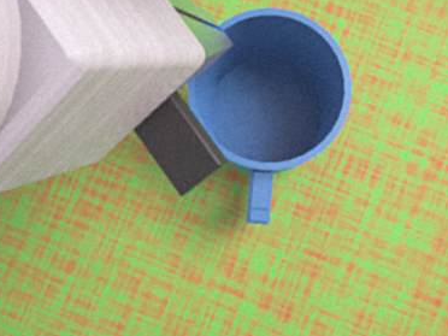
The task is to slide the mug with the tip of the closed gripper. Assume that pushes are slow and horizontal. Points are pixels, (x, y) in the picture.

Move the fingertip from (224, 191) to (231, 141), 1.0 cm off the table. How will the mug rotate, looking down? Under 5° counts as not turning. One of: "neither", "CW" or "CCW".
CW
